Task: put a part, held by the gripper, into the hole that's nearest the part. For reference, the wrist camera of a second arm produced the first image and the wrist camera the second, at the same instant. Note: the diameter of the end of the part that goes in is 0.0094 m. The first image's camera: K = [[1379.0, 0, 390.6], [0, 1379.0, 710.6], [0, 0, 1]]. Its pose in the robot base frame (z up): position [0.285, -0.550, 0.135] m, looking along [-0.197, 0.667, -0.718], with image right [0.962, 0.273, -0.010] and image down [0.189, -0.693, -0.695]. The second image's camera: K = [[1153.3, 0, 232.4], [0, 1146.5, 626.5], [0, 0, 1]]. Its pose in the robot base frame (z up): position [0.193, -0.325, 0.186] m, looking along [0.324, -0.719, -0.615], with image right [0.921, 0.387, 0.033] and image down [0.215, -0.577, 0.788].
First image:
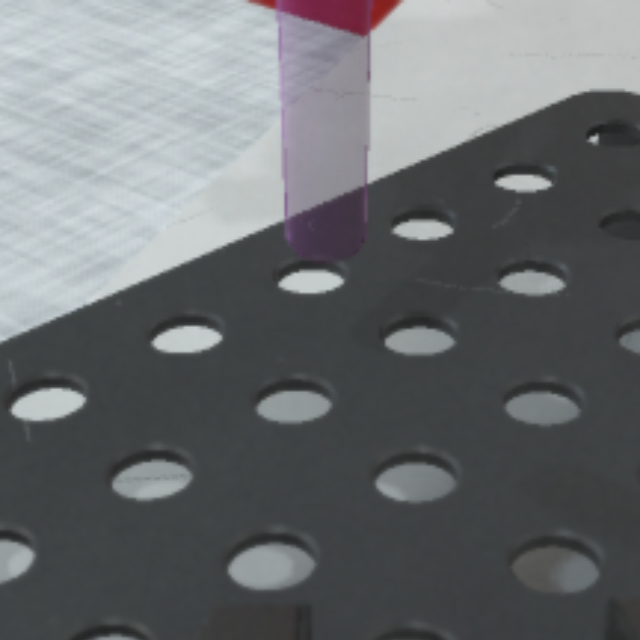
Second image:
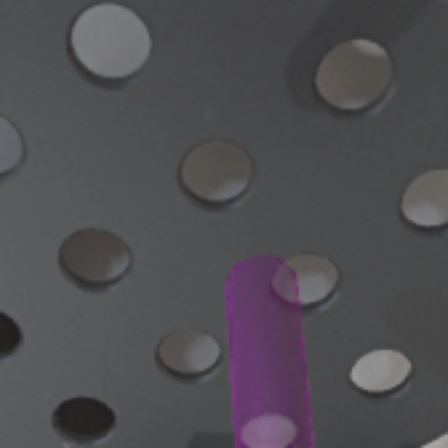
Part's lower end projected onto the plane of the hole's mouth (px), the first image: (333, 400)
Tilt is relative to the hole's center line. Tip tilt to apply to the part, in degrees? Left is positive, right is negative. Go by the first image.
-2°
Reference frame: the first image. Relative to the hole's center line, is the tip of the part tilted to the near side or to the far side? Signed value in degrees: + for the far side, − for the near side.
11
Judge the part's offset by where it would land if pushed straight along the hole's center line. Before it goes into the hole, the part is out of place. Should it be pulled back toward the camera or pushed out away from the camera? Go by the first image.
Pushed out
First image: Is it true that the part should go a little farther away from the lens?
Yes
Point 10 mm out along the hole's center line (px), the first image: (288, 328)
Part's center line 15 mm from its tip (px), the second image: (268, 369)
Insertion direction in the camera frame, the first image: [0.01, 0.70, 0.72]
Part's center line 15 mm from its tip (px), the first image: (325, 124)
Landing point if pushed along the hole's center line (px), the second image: (253, 185)
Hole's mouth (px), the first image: (293, 397)
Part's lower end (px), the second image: (260, 278)
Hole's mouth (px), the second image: (217, 176)
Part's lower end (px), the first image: (326, 239)
